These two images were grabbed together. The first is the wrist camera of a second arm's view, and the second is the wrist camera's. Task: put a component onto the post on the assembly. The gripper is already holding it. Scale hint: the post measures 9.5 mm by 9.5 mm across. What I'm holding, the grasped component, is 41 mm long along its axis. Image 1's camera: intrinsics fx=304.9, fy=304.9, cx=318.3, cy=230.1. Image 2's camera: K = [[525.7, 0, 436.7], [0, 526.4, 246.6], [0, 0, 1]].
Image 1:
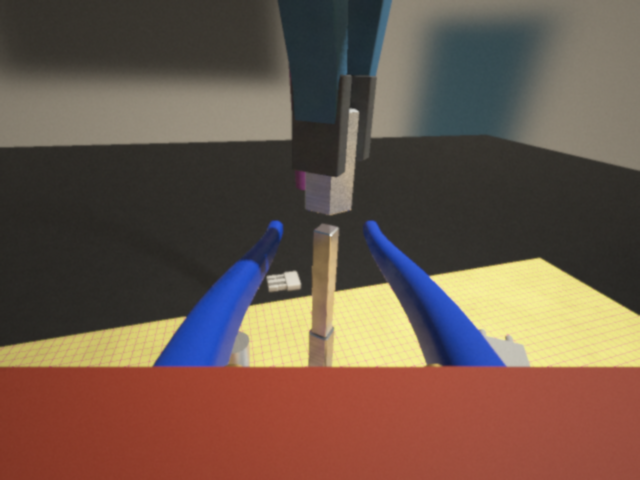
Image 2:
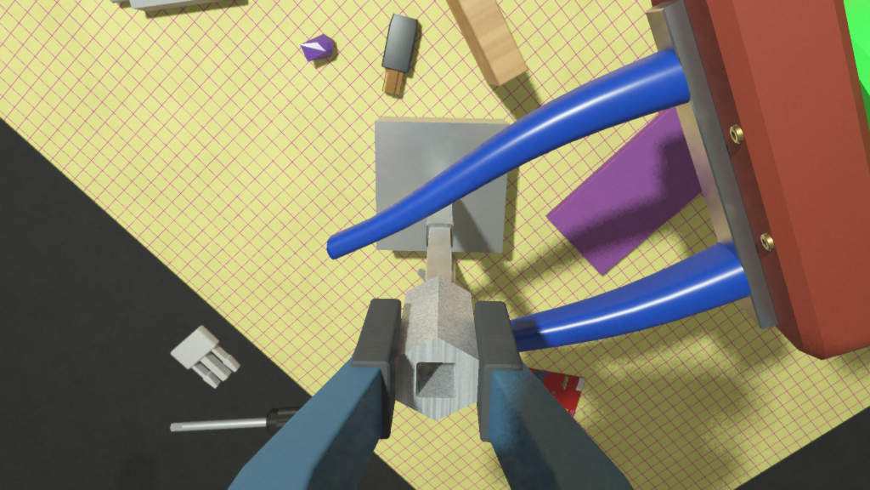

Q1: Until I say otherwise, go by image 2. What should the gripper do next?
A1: It's lined up and straight, so guide it straight on.
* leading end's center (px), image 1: [327, 205]
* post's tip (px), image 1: [326, 228]
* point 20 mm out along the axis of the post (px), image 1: [328, 189]
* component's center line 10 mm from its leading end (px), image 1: [328, 184]
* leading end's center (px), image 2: [438, 308]
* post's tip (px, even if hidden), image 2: [438, 293]
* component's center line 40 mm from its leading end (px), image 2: [436, 377]
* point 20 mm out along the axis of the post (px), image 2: [437, 319]
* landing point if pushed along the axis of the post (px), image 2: [438, 293]
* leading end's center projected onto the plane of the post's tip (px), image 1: [326, 228]

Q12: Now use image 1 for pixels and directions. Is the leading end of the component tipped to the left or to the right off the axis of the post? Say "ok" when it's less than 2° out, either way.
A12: ok
